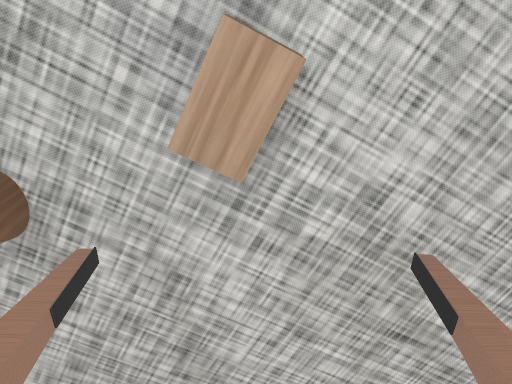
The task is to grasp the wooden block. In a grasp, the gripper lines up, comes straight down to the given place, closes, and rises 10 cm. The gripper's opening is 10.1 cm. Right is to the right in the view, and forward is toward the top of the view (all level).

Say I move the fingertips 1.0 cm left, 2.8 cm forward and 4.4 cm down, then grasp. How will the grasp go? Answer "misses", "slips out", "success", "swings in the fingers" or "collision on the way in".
success

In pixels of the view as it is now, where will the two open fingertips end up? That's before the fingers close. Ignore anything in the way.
[103, 131] and [357, 136]

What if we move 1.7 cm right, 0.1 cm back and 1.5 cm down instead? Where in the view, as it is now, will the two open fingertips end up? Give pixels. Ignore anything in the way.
[162, 232] and [444, 237]

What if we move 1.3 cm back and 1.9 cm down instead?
[123, 255] and [387, 259]

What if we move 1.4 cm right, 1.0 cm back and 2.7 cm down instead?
[163, 236] and [415, 240]

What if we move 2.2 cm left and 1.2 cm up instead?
[7, 278] and [352, 284]
